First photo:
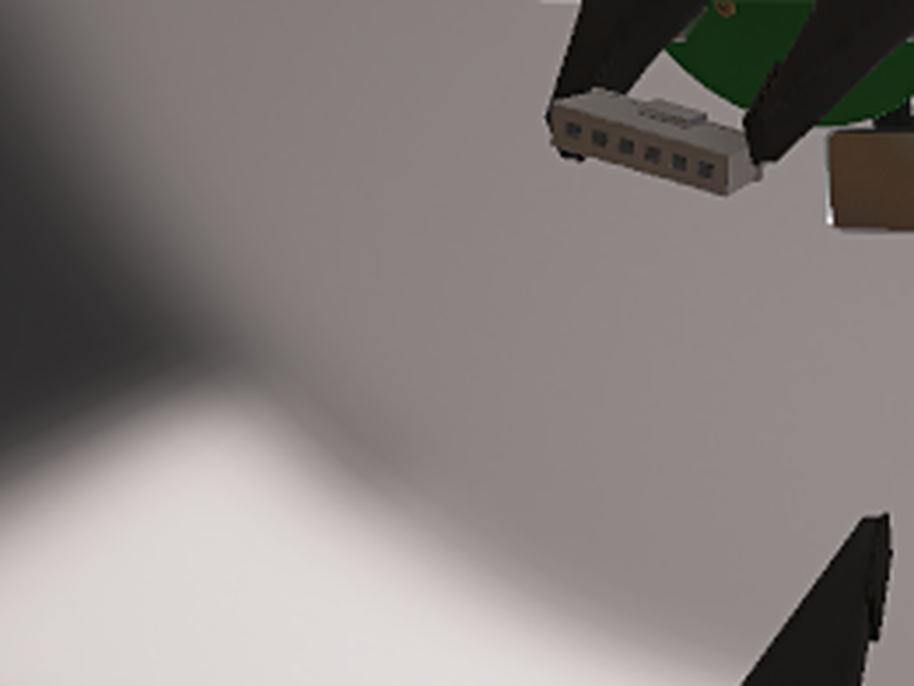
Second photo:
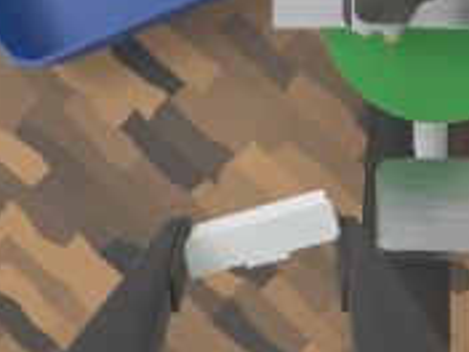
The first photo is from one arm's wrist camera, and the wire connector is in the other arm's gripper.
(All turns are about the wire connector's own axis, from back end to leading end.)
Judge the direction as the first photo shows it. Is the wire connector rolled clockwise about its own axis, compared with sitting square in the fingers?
Yes

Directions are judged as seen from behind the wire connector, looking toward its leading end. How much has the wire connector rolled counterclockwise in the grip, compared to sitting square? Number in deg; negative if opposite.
15
